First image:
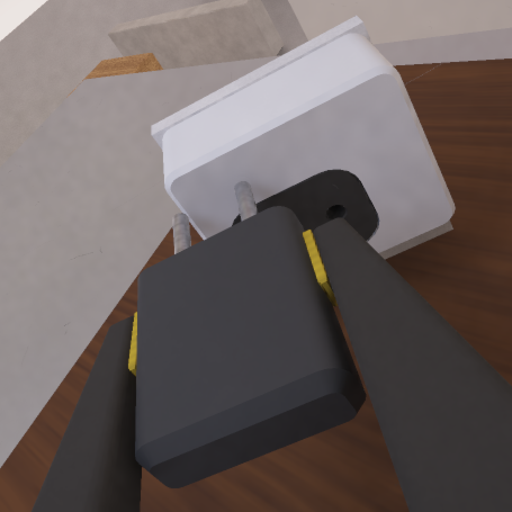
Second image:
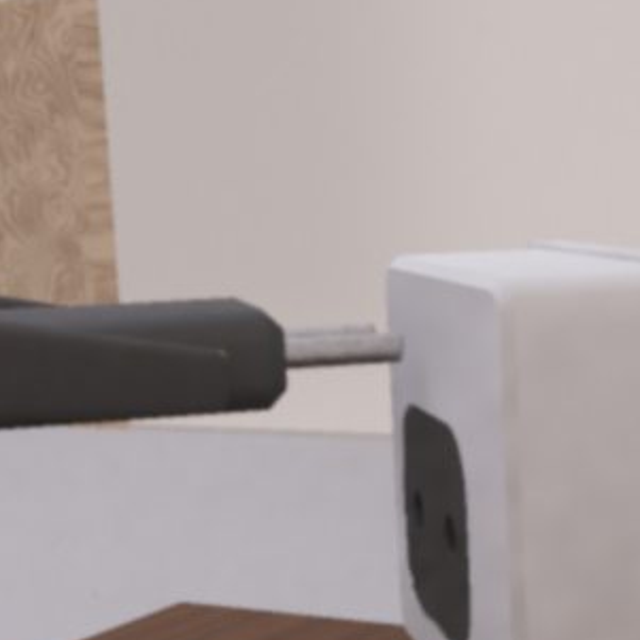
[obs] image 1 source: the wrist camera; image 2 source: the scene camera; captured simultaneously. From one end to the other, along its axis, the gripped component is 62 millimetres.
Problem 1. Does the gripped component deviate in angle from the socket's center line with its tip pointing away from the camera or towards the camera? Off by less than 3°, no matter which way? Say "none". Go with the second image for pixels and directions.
none

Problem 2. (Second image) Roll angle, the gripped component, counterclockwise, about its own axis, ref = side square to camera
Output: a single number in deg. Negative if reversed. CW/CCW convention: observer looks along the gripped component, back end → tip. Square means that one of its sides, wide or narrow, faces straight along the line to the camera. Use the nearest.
-5.2

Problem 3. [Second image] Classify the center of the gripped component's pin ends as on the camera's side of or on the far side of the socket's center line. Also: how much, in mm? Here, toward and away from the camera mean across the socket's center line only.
13.8 mm to the far side

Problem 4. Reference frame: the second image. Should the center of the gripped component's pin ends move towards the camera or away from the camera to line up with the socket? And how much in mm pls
13.8 mm towards

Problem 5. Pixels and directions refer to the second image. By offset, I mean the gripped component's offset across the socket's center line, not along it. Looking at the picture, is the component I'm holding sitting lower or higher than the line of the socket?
higher

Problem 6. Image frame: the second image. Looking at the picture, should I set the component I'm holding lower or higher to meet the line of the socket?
lower

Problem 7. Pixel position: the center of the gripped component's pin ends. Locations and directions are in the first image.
(210, 202)

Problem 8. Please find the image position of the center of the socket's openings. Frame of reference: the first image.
(305, 227)

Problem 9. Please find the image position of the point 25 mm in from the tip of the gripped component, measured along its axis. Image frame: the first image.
(222, 273)

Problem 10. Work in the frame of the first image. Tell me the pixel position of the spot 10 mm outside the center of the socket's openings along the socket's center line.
(315, 253)

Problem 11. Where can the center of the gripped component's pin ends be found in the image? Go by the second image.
(387, 342)

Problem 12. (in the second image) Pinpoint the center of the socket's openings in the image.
(433, 523)

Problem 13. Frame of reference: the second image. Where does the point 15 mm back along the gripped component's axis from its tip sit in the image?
(285, 348)

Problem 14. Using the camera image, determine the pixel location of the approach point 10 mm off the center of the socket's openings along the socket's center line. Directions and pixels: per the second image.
(363, 529)

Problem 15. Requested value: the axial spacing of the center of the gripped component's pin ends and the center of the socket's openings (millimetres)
1.6

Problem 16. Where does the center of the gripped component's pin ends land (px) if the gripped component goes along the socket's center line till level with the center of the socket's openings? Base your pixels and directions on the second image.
(398, 341)

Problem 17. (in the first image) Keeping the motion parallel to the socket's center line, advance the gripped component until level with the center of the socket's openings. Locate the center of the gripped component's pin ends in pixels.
(210, 198)
